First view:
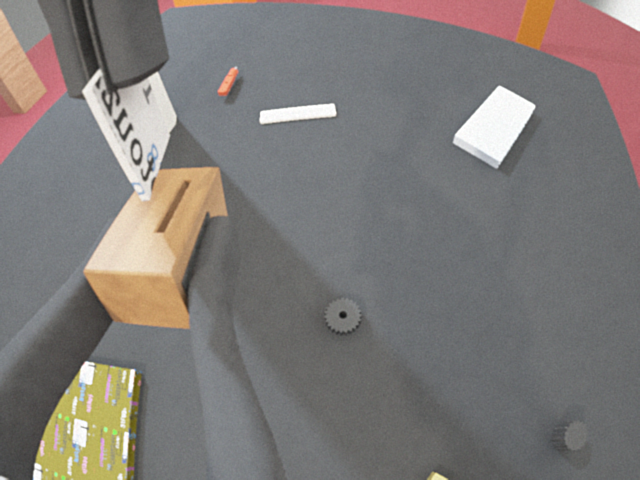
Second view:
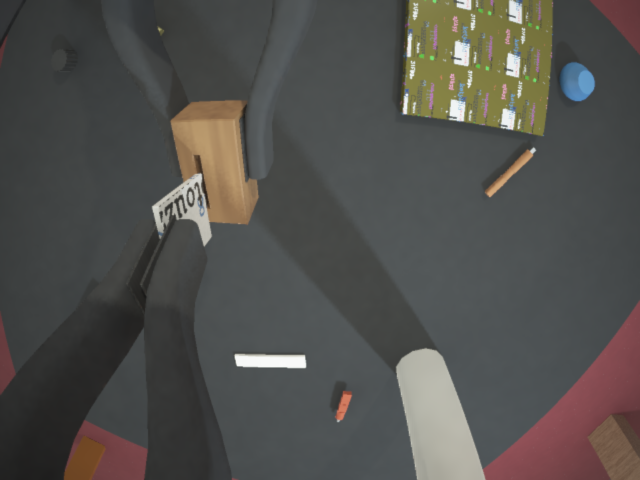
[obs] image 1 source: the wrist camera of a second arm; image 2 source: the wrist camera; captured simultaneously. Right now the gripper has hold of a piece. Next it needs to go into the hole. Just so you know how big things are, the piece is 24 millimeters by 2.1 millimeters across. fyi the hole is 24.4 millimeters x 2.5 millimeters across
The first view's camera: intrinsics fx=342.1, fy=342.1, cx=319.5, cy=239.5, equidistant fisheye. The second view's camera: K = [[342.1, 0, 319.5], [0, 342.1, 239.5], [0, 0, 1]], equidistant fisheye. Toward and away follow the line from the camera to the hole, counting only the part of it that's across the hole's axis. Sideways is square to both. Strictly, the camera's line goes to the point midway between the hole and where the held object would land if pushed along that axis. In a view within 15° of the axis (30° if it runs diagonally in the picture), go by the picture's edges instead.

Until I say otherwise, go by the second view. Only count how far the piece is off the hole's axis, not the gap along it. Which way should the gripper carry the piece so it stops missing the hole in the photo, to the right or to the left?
It should carry it to the left.

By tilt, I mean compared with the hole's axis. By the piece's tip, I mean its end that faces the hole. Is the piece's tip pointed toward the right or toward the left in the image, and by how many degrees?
Toward the right, 8°

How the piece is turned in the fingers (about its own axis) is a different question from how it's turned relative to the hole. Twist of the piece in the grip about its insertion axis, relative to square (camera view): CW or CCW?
CCW

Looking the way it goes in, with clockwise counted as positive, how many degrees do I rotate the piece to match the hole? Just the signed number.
+4

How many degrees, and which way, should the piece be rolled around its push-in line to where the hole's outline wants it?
4° clockwise.

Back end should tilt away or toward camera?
away

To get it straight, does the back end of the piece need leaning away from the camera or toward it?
Away from the camera
